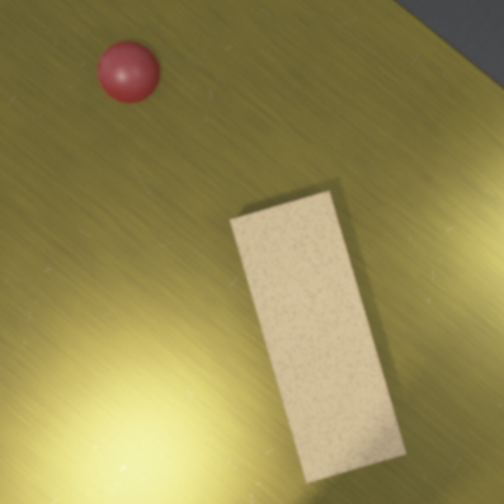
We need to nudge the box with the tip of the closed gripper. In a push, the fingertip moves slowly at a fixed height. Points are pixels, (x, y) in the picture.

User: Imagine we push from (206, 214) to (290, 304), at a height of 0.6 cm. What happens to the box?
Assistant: It slides, and turns clockwise by about 20° (seen from above).
